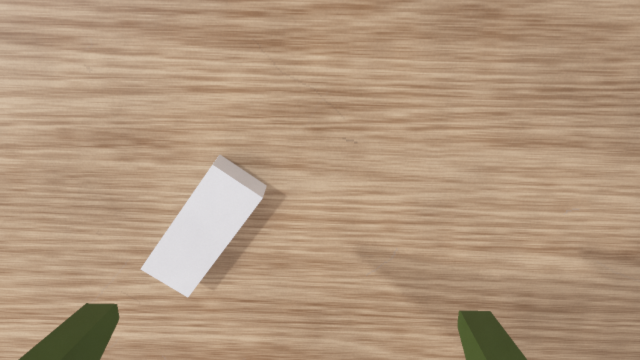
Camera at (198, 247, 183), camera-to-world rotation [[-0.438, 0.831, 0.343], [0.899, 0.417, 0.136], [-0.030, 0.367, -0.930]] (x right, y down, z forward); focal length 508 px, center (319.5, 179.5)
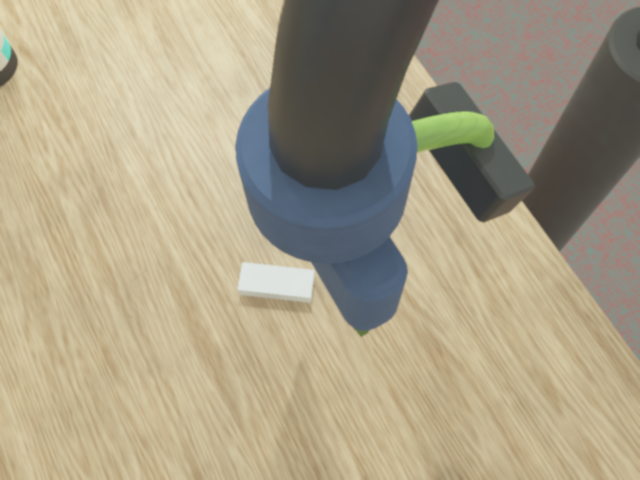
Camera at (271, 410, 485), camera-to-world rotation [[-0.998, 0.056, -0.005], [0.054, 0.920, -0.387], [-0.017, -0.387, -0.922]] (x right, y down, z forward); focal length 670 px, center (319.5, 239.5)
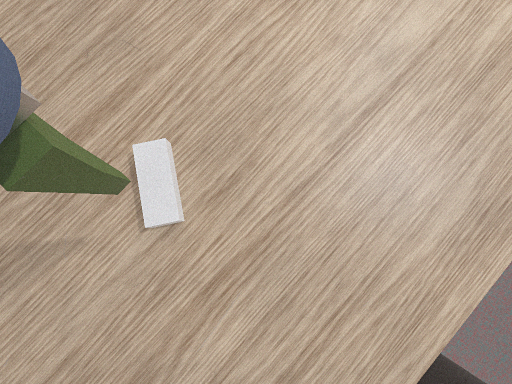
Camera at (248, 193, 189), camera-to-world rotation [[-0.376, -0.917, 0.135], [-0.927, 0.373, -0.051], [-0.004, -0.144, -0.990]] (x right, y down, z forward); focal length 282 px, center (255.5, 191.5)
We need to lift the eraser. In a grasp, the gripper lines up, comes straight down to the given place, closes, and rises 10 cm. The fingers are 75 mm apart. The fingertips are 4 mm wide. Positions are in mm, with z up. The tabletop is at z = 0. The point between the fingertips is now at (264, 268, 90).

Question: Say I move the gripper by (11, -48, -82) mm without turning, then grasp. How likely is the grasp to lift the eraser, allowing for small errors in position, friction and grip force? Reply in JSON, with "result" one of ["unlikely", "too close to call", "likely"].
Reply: {"result": "unlikely"}
